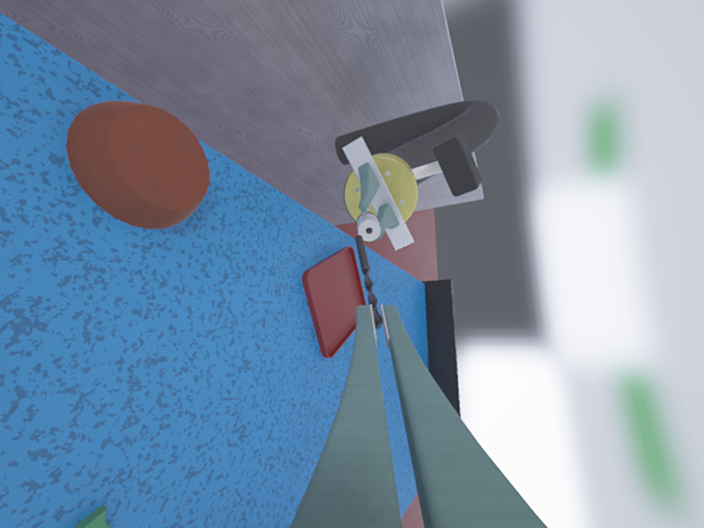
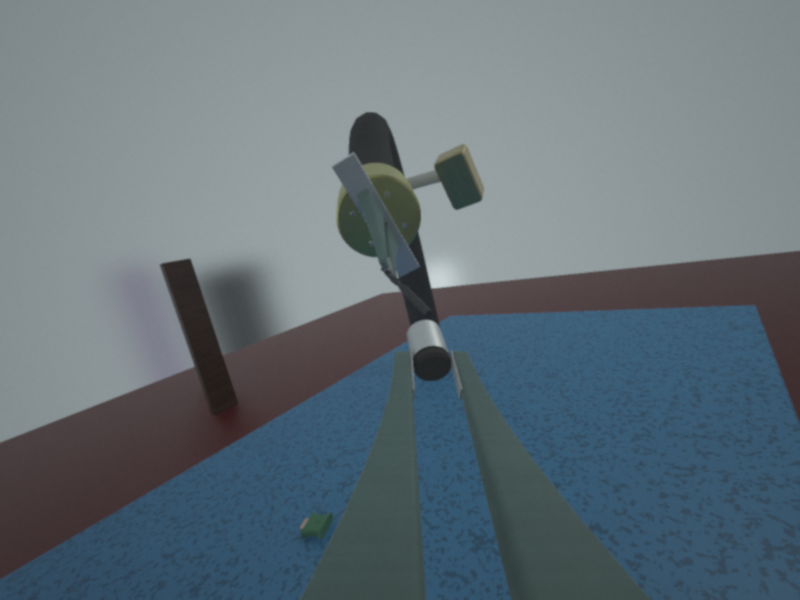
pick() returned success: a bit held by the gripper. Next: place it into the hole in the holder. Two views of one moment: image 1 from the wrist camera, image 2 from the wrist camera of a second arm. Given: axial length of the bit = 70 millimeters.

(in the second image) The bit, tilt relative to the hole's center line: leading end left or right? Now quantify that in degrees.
17.5 degrees right
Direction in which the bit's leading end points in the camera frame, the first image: [-0.11, -0.65, 0.75]
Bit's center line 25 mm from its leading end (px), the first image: x=364, y=263
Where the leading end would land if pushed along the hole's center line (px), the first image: x=357, y=226
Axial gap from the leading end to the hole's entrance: 25.2 mm
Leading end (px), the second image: x=429, y=314

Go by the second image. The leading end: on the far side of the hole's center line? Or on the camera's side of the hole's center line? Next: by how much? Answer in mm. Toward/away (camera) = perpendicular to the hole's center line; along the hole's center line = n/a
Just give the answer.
7.6 mm to the far side

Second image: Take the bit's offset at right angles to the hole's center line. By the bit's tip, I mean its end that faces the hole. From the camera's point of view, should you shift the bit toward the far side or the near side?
The near side
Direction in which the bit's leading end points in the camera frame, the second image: [0.39, 0.43, -0.81]
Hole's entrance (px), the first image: x=369, y=230
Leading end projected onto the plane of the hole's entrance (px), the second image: x=438, y=342
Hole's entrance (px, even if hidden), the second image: x=423, y=334
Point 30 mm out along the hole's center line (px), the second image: x=414, y=301
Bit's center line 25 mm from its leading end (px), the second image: x=409, y=294
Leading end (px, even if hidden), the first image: x=358, y=237

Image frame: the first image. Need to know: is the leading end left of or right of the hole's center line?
Left

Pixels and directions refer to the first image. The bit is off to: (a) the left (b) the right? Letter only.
a

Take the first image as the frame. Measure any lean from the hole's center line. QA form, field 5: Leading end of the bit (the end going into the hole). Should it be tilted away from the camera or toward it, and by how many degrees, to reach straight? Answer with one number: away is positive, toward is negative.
17.4°

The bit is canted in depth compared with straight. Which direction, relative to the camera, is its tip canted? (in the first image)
Toward the camera
